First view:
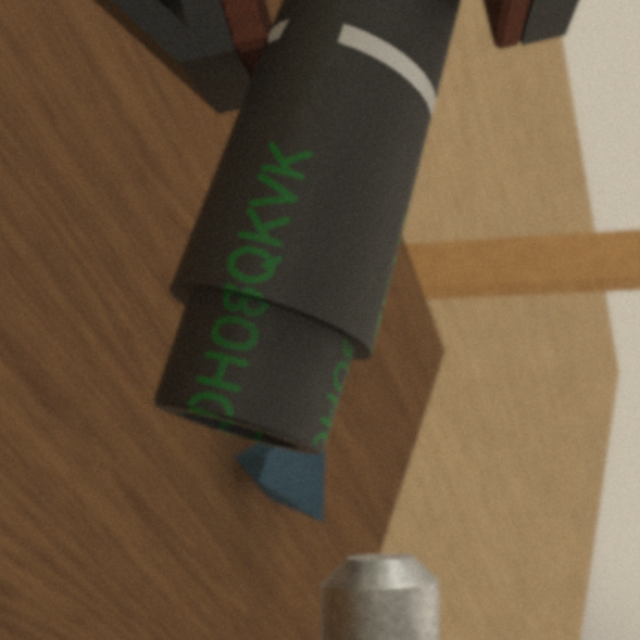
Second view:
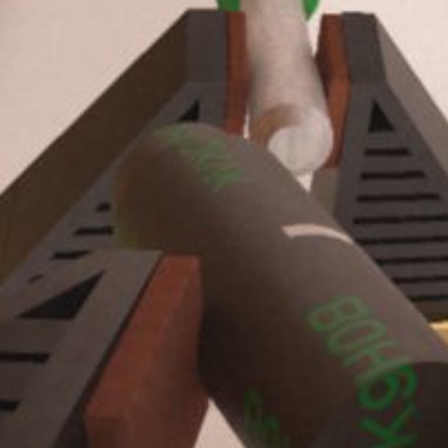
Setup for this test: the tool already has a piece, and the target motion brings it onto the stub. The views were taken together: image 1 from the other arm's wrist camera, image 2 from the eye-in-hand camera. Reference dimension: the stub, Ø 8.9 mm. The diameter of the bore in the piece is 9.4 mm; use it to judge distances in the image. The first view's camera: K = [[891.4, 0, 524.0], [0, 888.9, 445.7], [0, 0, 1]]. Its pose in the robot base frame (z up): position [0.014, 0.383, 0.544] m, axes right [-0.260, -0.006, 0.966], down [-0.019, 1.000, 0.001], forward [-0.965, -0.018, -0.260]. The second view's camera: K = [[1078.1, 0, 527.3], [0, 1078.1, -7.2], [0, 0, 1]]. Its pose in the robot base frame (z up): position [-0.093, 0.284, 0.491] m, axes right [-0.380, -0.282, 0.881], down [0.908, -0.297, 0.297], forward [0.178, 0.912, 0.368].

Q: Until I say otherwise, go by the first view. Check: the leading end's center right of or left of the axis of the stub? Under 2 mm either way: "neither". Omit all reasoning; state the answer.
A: left
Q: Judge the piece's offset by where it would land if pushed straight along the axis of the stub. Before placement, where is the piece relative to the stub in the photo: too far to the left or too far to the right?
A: It's too far to the left.
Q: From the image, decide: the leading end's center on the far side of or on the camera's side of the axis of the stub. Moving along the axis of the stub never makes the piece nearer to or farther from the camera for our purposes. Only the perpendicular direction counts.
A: far side
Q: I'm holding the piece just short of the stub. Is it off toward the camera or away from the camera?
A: It's off away from the camera.
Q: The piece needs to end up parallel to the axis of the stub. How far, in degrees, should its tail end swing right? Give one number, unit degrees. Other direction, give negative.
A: -17
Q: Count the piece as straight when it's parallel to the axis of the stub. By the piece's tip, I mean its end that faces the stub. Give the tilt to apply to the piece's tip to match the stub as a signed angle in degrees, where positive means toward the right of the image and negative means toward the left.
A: +17°
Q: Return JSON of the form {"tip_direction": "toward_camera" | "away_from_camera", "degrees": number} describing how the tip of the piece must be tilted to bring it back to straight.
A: {"tip_direction": "away_from_camera", "degrees": 4}
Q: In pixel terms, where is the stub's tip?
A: (380, 556)
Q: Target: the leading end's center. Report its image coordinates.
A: (239, 430)
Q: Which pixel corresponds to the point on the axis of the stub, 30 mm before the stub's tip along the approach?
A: (376, 169)
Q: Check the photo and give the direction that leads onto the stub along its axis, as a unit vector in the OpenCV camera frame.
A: [0.01, 1.00, -0.02]
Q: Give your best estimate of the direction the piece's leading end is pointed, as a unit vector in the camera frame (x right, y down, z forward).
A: [-0.25, 0.96, -0.15]
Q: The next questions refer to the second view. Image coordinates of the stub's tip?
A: (292, 148)
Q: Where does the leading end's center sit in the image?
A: (182, 188)
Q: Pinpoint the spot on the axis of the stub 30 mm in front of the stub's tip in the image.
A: (315, 307)
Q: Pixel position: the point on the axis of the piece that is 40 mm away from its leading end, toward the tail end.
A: (344, 391)
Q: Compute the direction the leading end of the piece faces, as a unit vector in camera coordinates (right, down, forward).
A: [-0.52, -0.17, 0.83]
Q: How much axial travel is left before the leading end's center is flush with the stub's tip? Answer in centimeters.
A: 0.98 cm
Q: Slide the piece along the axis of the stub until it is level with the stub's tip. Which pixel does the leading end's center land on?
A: (185, 145)
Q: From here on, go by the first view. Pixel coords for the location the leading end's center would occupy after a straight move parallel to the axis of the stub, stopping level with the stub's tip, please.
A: (240, 558)
